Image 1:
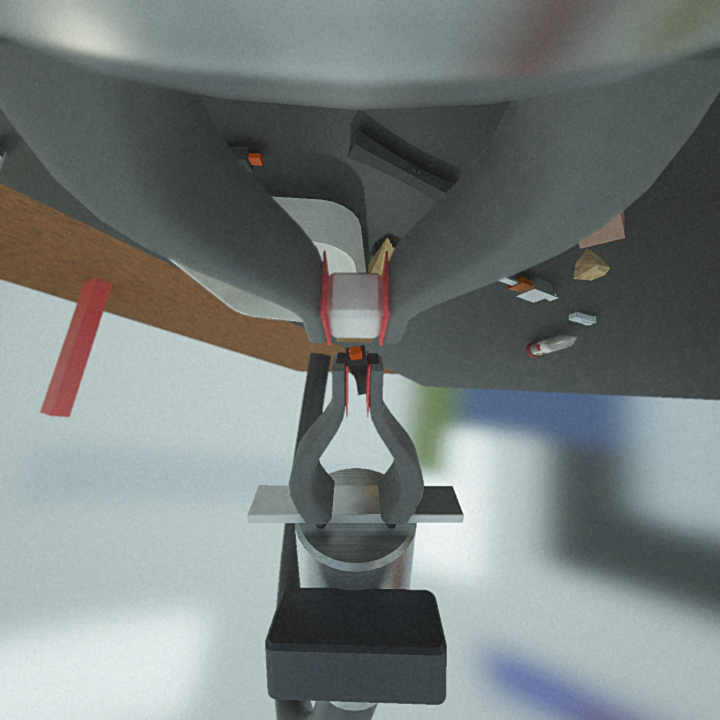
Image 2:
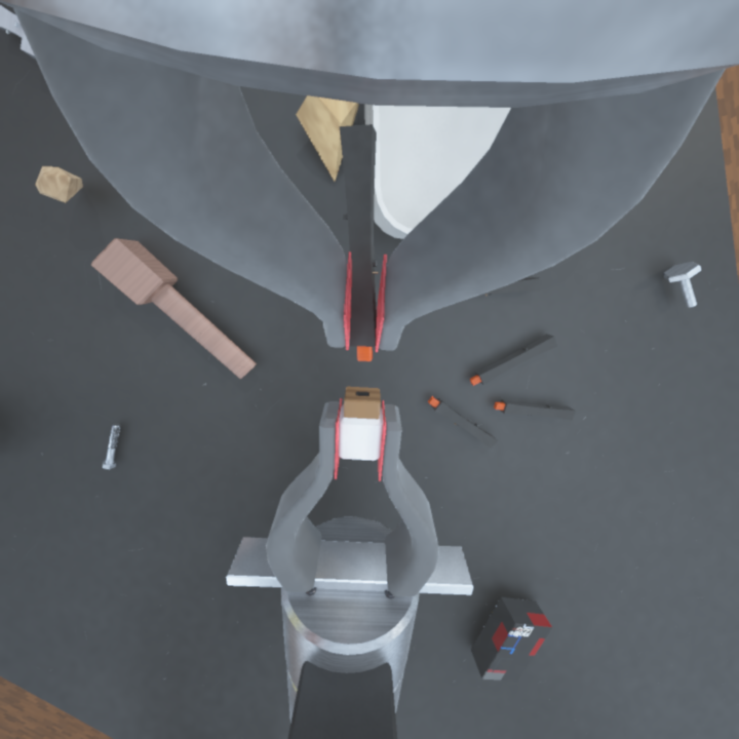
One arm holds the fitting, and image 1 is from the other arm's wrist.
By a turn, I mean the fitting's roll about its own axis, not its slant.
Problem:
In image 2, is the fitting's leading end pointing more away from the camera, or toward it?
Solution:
away
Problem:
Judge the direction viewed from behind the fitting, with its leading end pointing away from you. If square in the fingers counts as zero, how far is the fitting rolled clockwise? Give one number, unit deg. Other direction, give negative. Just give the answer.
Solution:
8
